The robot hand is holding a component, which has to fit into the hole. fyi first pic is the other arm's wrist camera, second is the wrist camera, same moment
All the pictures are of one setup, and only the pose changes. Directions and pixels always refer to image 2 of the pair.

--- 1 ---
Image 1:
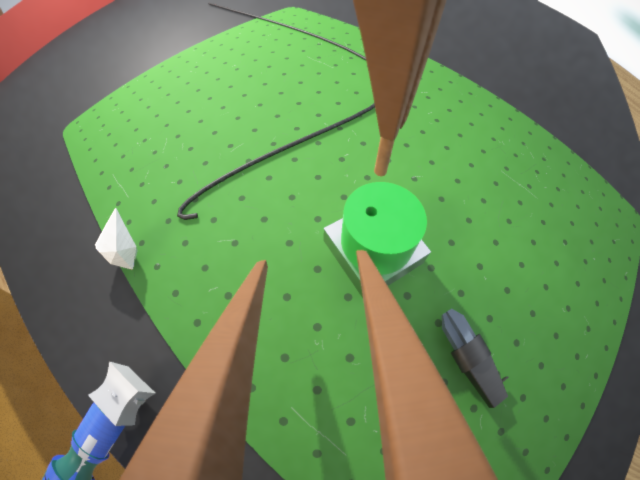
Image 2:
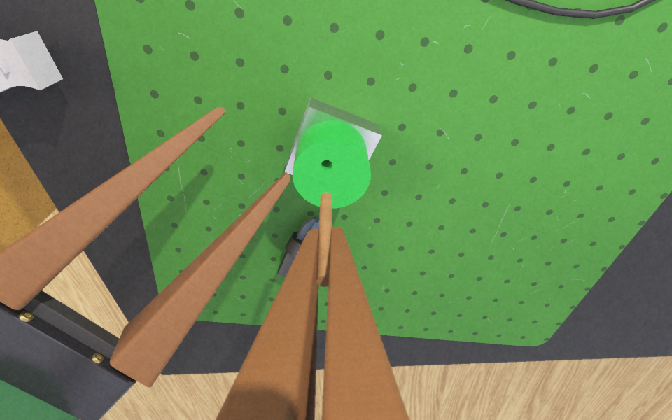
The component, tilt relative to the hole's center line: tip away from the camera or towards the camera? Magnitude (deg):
0 deg
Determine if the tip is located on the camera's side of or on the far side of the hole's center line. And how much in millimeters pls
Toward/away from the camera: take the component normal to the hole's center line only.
camera's side, 0.2 mm
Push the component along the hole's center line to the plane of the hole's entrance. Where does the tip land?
(326, 164)

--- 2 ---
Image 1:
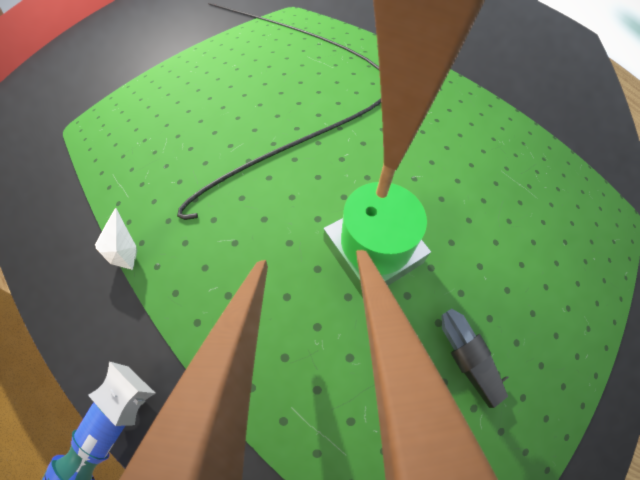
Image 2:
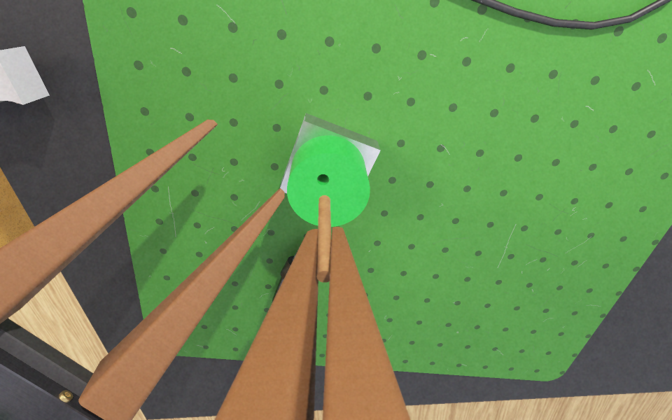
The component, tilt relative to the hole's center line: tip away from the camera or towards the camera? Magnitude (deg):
towards, 1 deg
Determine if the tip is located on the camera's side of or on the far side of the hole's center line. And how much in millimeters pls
far side, 2.5 mm
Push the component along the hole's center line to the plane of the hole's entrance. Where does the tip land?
(324, 184)
